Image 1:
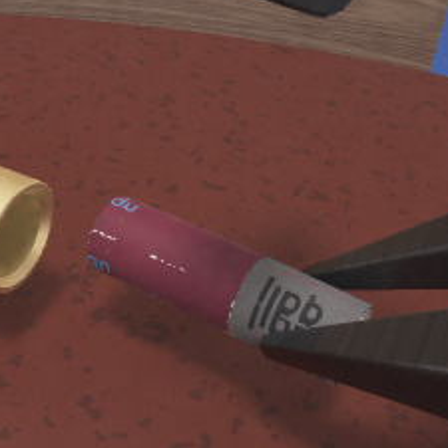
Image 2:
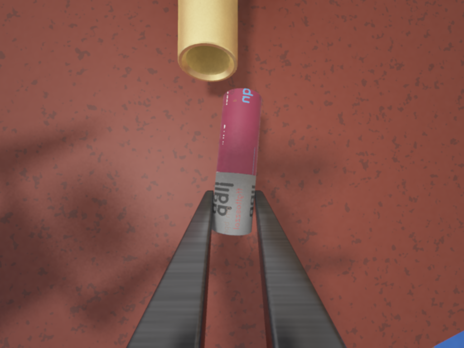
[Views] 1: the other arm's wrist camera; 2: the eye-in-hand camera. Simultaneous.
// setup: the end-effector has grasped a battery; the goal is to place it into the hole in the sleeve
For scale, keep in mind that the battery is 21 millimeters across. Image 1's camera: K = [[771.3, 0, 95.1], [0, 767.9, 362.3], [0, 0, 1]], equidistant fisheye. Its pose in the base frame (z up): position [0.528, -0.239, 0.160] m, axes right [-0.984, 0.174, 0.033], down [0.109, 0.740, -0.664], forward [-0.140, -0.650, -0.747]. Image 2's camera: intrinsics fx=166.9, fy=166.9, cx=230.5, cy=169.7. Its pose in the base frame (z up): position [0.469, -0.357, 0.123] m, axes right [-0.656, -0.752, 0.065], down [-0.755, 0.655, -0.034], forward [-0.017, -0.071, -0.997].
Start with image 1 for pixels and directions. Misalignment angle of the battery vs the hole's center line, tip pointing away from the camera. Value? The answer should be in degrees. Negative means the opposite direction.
5

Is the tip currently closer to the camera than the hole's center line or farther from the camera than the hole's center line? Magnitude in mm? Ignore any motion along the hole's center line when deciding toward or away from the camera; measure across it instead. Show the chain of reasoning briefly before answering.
Image 1: tip at (110, 232), hole at (22, 238)
Image 2: tip at (242, 98), hole at (208, 65)
Let g be the gap along the axis, d the offset away from image 1's camera, and s the offset downward in image 1
s ≈ -10.0 mm
In image 1 it looks 20.6 mm out along the axis: 0.89 g + 0.46 d + 0.01 s = 20.6
In image 2 it looks 18.6 mm across the axis (right is positive): 0.77 d - 0.64 s = 18.6
Solving: g = 15.1 mm, d = 15.8 mm
Answer: Farther, 15.8 mm
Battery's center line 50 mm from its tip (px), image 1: (279, 310)
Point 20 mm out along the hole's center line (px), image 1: (89, 266)
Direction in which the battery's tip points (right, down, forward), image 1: [-0.81, -0.44, 0.40]
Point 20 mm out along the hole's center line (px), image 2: (208, 103)
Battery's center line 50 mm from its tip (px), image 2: (234, 190)
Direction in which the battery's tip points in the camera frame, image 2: [0.09, -0.99, 0.08]
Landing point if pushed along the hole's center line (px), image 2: (242, 71)
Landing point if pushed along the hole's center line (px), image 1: (61, 213)
